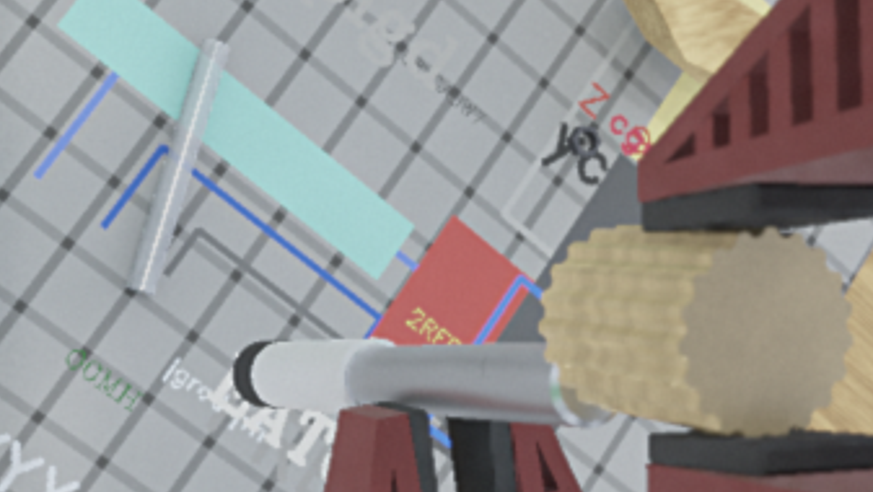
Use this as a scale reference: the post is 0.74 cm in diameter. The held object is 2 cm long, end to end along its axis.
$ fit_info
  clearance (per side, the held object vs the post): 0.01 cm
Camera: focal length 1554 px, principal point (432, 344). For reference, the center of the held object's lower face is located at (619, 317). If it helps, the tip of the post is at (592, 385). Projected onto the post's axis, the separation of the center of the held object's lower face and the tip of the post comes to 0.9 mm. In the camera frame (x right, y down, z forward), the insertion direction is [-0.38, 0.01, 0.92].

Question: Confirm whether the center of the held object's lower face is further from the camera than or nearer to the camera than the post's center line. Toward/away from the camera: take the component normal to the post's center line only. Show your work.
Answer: Leading end at (619, 317), post at (592, 385)
Gap along the axis ≈ 0.9 mm
Pushed straight on, it lands at (614, 318)
Its miss has a component of 22.8 px further from the camera
Scale that way ≈ 10.34 px/mm
Offset = 22.8 / 10.34 = 2.2 mm
Final answer: Further

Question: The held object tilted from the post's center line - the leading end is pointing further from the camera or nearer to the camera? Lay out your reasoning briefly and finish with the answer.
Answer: If it were straight, the held object would be seen about 29° from end-on
It's seen about 32° from end-on
Its back end leans 32 - 29 = 3° further from the camera, so its leading end points nearer to the camera
Final answer: Nearer

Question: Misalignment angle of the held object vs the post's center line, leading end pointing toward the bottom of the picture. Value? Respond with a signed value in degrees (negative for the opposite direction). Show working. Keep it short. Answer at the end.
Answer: Leading end at (619, 317)
20 mm back along its center line: (765, 335)
If it were straight, that would be at (755, 311)
The difference has a component of 24.1 px toward the bottom of the picture
At about 13.65 px/mm, that's 24.1 / 13.65 = 1.8 mm
Its back end leans asin(1.8 / 20) = 5° that way, so its leading end points toward the top of the picture
Final answer: -5
